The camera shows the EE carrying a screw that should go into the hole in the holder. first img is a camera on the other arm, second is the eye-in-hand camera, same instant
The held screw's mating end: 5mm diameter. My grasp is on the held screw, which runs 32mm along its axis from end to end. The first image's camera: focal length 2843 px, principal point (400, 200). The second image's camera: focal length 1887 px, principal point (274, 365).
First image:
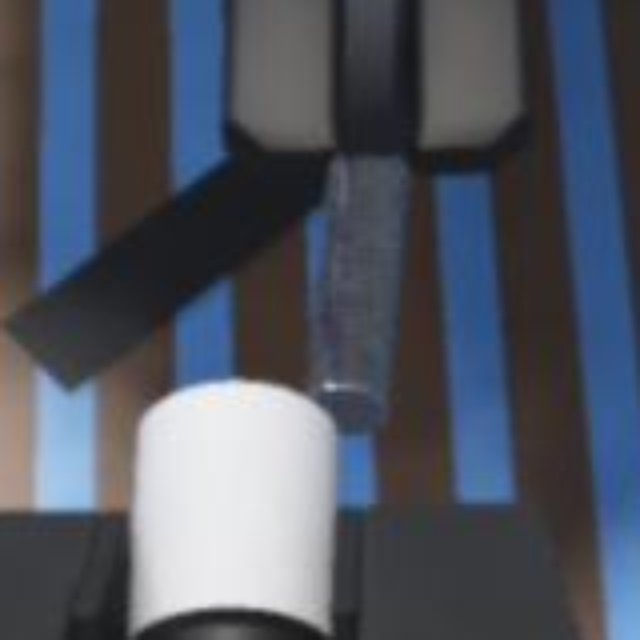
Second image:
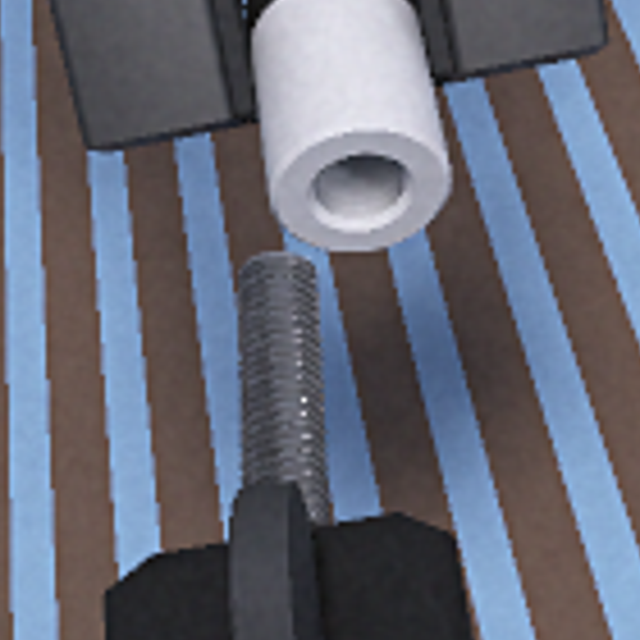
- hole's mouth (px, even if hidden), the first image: (238, 432)
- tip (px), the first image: (344, 412)
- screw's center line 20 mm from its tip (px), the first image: (372, 149)
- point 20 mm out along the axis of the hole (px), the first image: (246, 143)
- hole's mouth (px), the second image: (361, 193)
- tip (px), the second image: (277, 274)
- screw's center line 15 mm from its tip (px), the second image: (284, 488)
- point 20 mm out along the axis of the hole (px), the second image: (406, 458)
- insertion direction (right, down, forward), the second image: [-0.09, -0.76, 0.64]
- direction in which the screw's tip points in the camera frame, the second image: [-0.02, -0.82, 0.57]
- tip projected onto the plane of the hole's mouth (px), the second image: (273, 241)
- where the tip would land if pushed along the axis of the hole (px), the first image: (344, 455)

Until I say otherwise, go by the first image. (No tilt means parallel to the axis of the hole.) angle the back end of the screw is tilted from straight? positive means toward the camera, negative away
-4.4°

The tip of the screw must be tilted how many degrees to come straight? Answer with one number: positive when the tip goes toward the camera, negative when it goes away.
-4.4°

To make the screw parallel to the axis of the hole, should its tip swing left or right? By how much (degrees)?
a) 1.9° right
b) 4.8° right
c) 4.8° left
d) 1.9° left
b

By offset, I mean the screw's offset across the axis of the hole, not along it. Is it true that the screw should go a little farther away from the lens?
No

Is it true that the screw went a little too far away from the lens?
Yes

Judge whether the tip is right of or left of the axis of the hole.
right
